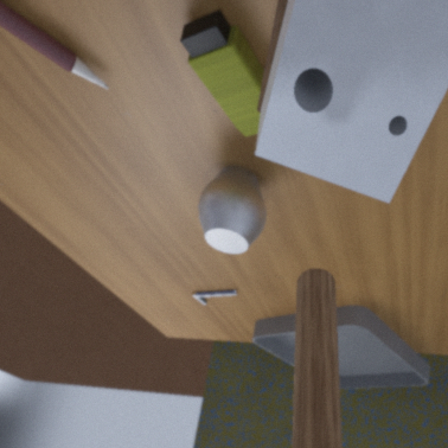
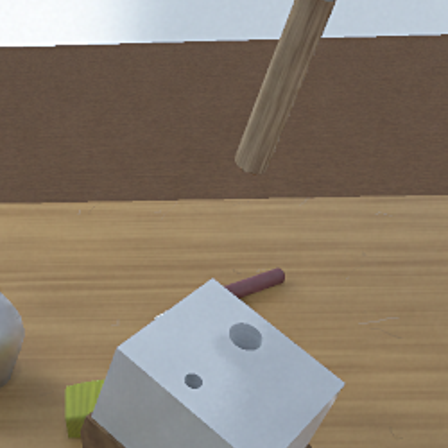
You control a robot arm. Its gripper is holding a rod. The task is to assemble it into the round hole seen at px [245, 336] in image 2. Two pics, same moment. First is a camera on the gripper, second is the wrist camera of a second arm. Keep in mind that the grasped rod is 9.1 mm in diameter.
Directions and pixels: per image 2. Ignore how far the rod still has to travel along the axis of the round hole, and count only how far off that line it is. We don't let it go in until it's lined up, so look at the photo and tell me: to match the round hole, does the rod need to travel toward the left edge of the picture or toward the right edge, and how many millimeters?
Toward the right edge, 19.0 mm

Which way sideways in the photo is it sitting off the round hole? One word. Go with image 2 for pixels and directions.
left

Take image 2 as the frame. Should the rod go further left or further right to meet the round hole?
right
